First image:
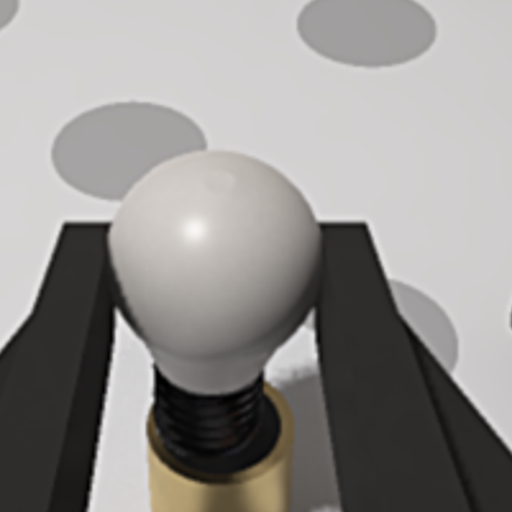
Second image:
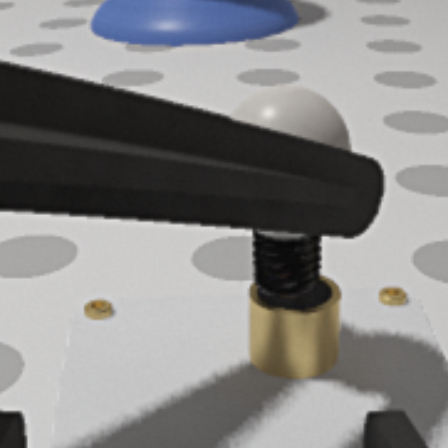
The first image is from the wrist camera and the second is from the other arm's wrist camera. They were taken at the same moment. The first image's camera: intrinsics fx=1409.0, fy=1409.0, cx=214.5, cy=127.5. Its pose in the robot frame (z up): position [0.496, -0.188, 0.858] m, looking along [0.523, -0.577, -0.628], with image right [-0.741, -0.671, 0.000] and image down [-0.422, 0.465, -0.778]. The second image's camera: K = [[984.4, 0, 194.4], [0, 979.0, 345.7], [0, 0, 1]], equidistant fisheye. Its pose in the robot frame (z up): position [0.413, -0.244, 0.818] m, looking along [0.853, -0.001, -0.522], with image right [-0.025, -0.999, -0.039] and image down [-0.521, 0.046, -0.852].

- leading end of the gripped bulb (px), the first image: (206, 417)
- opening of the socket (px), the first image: (220, 424)
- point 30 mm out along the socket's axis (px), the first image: (221, 221)
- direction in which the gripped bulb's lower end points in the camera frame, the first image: [-0.03, 0.74, 0.67]
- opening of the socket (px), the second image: (294, 291)
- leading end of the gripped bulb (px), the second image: (287, 281)
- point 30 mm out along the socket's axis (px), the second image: (295, 128)
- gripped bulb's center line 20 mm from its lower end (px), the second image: (286, 178)
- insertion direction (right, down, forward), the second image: [0.04, 0.85, 0.52]
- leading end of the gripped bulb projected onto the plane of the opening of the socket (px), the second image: (287, 289)
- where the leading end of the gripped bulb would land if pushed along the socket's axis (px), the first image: (206, 426)
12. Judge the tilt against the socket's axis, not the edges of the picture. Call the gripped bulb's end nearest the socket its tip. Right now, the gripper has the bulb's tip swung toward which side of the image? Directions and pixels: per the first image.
Left
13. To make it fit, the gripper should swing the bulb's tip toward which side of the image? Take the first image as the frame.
Right
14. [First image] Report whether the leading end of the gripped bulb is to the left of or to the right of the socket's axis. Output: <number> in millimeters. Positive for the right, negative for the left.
-1.5
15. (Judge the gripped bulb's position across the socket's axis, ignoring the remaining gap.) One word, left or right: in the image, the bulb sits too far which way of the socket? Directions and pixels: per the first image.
left
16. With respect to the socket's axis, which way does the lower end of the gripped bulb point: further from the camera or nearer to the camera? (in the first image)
further
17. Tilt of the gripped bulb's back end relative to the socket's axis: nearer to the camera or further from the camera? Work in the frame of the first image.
nearer
